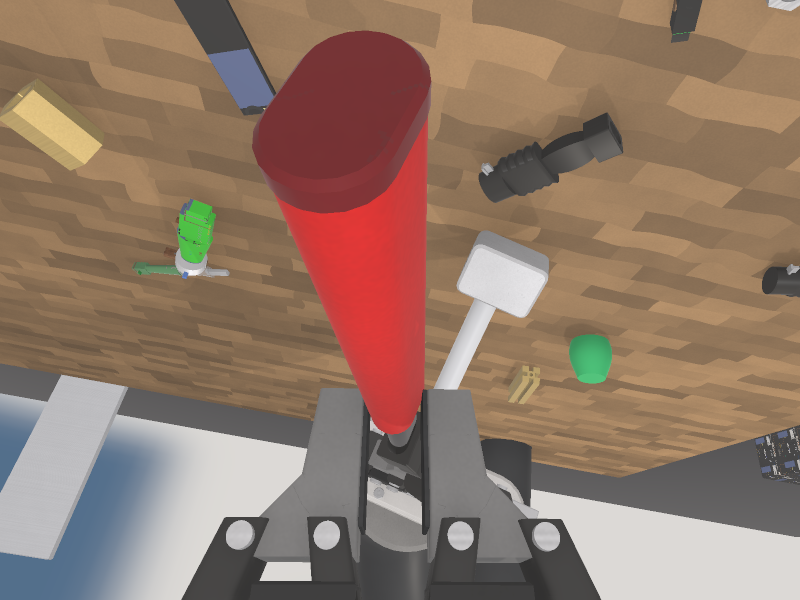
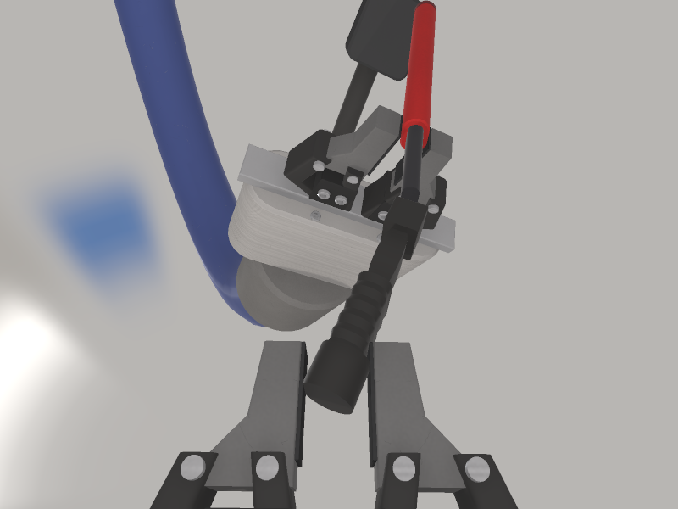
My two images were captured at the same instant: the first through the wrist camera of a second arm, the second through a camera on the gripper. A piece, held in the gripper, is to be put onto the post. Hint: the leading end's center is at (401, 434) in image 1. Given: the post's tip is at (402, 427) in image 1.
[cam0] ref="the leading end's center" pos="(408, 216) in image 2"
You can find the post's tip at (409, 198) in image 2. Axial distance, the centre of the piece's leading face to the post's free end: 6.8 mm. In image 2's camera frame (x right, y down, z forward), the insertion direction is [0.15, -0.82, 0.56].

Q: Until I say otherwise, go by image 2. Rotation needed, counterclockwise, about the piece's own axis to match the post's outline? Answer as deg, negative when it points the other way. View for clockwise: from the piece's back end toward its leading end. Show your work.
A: Across its leading end, its midline runs from (393, 211) to (424, 222)
Matched to the post, that would run from (393, 211) to (424, 222)
So it's rolled about 0°
So: 0

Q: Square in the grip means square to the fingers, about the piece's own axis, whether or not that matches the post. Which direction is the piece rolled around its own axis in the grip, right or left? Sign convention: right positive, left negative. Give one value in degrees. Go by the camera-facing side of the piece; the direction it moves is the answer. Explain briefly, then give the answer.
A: Across its leading end, its midline runs from (393, 211) to (424, 222)
Square in the fingers, that would run from (393, 211) to (424, 222)
So it's rolled about 0°
So: 0

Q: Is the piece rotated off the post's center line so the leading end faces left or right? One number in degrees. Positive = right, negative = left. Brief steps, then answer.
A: Leading end at (408, 216)
50 mm back along its center line: (344, 359)
If it were straight, that would be at (395, 373)
The difference has a component of 52.5 px left
At about 4.02 px/mm, that's 52.5 / 4.02 = 13.1 mm
Its back end leans asin(13.1 / 50) = 15° that way, so its leading end points right
So: +15

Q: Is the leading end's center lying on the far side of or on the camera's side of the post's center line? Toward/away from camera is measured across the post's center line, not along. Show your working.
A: Leading end at (408, 216), post at (409, 198)
Gap along the axis ≈ 6.8 mm
Pushed straight on, it lands at (409, 200)
Its miss has a component of 1.7 px away from the camera
Scale that way ≈ 2.1 px/mm
Offset = 1.7 / 2.1 = 0.8 mm
So: far side
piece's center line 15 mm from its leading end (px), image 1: (414, 447)
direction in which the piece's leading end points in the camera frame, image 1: [-0.27, -0.52, -0.81]
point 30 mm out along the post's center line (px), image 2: (402, 278)
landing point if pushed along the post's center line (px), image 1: (400, 429)
